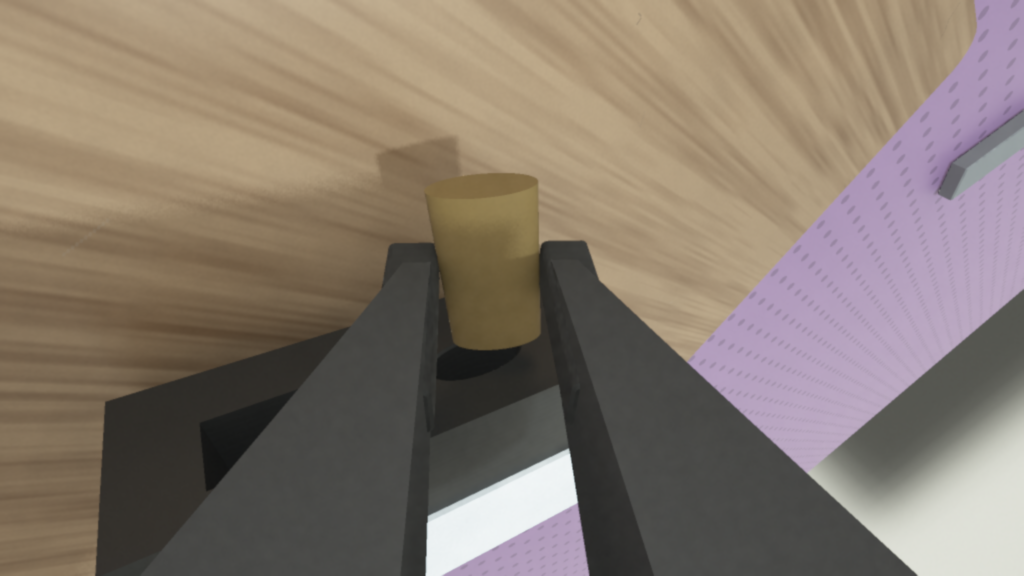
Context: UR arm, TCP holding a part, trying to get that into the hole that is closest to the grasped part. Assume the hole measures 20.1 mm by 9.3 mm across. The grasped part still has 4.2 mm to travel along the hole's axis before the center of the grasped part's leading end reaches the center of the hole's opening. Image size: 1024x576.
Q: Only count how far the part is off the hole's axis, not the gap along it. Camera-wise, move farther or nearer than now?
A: Nearer
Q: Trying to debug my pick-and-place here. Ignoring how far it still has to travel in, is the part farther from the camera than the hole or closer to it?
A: Farther
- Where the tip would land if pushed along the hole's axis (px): (496, 348)
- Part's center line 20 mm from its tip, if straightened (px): (501, 260)
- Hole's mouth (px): (476, 355)
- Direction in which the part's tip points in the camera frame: [0.05, 0.74, 0.67]
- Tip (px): (496, 335)
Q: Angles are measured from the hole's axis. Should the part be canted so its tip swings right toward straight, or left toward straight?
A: Left
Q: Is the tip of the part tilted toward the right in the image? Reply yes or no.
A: yes
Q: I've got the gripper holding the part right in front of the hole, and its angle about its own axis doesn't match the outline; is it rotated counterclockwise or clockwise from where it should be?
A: It's rotated 23.3° clockwise from where it should be.
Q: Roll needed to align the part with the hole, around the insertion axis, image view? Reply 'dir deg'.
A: ccw 23.3
